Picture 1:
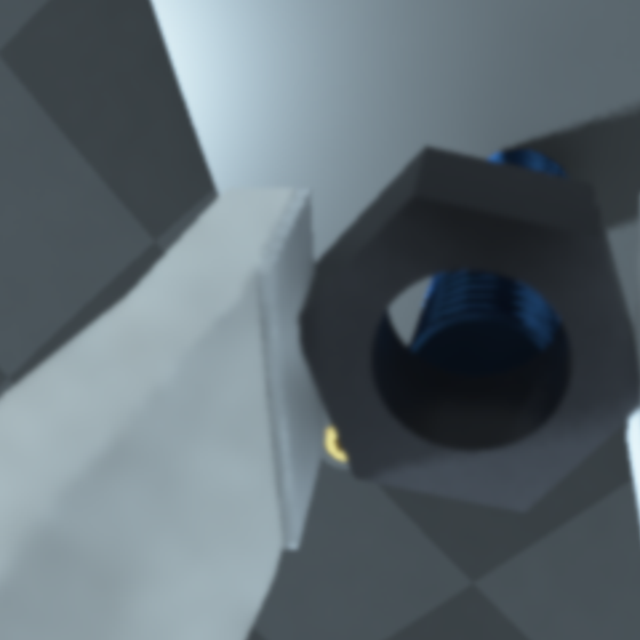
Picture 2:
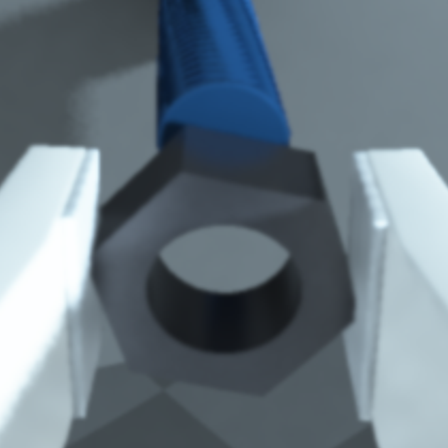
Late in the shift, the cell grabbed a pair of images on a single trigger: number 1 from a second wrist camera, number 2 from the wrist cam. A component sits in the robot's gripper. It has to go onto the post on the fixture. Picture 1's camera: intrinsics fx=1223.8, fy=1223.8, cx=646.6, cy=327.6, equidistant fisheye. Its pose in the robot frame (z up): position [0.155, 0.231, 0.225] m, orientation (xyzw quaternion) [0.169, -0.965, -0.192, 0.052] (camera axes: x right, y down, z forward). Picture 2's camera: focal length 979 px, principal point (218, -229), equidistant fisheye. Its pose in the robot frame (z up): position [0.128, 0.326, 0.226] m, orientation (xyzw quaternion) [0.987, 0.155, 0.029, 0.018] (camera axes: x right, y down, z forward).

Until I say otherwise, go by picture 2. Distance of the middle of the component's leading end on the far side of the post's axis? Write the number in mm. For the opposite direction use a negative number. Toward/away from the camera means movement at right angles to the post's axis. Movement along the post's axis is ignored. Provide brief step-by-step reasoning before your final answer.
Picture 2: leading end at (224, 234), post at (223, 143)
Picture 1: leading end at (476, 296), post at (480, 389)
Let g be the gap along the axis, d the offset away from picture 2's camera, and s the offset to the right in picture 2
s ≈ -1.2 mm
In picture 2 it looks 10.8 mm out along the axis: 0.42 g + 0.91 d + 0.01 s = 10.8
In picture 1 it looks -8.1 mm out along the axis: 0.44 g - 0.85 d + 0.27 s = -8.1
Solving: g = 2.8 mm, d = 10.6 mm
=> 10.6
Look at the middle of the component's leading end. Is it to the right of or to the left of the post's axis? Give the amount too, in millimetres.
left, 1.2 mm
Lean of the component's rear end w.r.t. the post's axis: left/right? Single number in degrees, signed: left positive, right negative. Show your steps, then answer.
Leading end at (224, 234)
10 mm back along its center line: (224, 275)
If it were straight, that would be at (230, 278)
The difference has a component of 5.4 px left
At about 9.38 px/mm, that's 5.4 / 9.38 = 0.6 mm
Its rear end leans asin(0.6 / 10) = 3° that way, so its leading end points right
=> 3
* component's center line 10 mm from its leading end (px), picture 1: (472, 344)
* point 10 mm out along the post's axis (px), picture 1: (470, 438)
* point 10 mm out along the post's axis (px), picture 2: (229, 181)
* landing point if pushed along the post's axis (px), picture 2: (223, 222)
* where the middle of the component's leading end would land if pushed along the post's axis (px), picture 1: (479, 284)
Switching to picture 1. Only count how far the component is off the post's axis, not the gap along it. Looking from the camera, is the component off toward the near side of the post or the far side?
Near side
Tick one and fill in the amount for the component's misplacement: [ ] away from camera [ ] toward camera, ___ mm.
Toward camera, 10.4 mm
